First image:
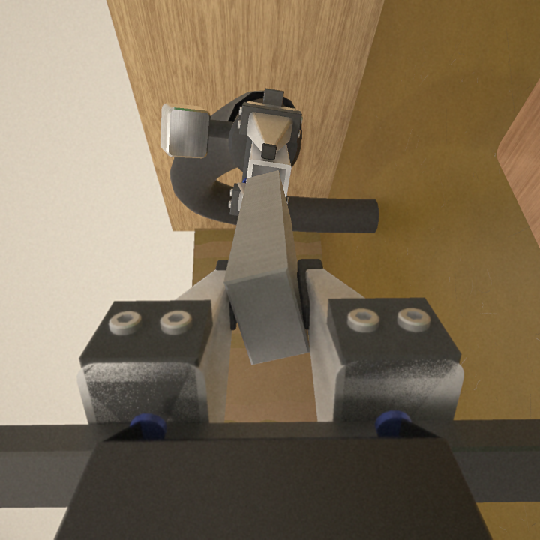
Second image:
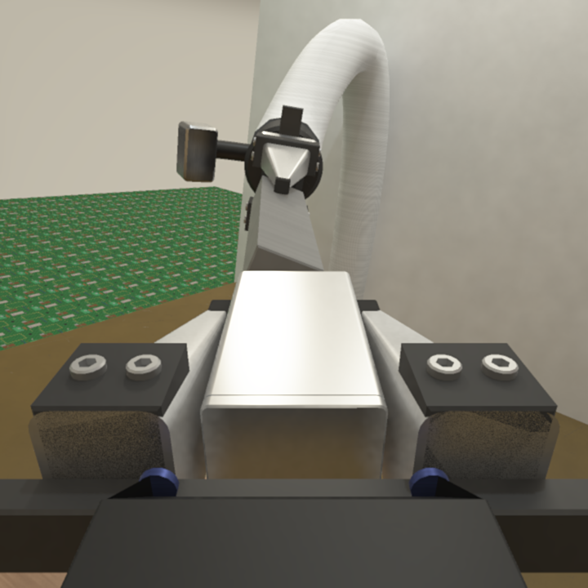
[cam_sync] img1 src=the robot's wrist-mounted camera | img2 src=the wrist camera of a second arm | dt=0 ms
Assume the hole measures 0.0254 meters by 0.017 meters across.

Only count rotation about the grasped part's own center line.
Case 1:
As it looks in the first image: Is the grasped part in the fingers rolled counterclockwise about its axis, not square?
Yes

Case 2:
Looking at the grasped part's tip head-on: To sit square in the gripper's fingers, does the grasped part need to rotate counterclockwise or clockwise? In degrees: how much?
Counterclockwise, 14 degrees

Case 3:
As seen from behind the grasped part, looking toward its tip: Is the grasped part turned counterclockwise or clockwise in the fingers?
Counterclockwise
